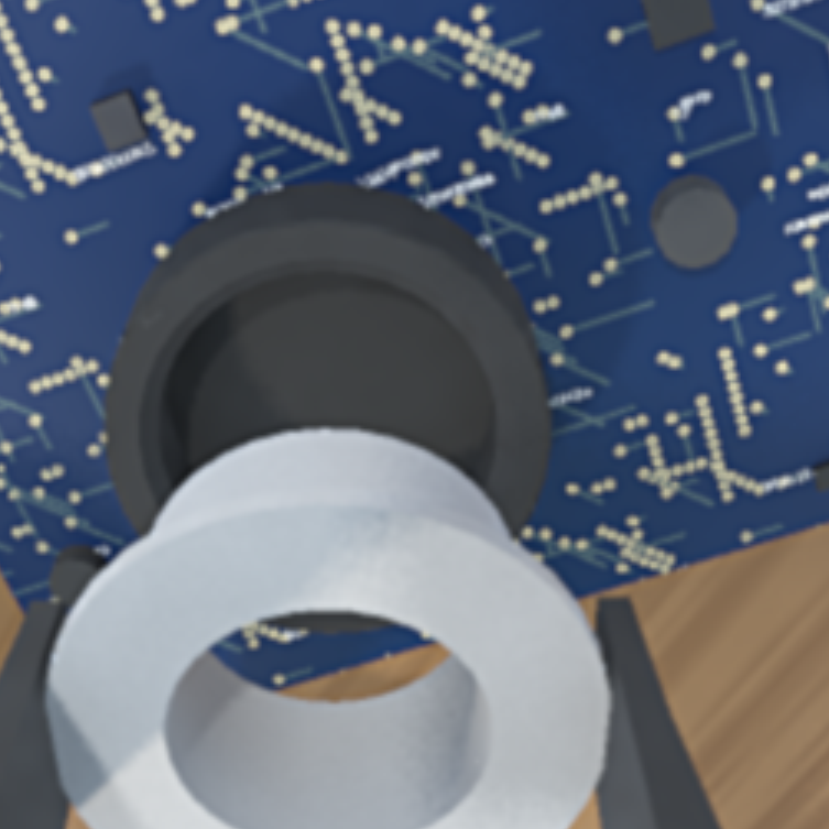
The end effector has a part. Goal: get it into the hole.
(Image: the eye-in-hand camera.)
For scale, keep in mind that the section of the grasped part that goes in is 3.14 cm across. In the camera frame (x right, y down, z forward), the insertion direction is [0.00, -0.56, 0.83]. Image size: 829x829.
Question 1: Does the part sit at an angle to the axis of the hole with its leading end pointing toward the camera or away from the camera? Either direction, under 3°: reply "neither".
Toward

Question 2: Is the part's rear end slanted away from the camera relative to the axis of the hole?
Yes

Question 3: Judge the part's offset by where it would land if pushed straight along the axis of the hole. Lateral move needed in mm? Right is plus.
-1.0 mm

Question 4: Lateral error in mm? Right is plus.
1.0 mm

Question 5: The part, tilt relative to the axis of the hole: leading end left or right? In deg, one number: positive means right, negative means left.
-1

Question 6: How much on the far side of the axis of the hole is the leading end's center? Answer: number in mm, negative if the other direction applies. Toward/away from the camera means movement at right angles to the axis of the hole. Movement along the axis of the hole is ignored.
-0.3
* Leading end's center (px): [330, 591]
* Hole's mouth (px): [327, 444]
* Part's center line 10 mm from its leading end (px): [329, 668]
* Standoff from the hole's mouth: 29.5 mm
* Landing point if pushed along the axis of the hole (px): [337, 442]
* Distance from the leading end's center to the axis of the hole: 1.1 mm
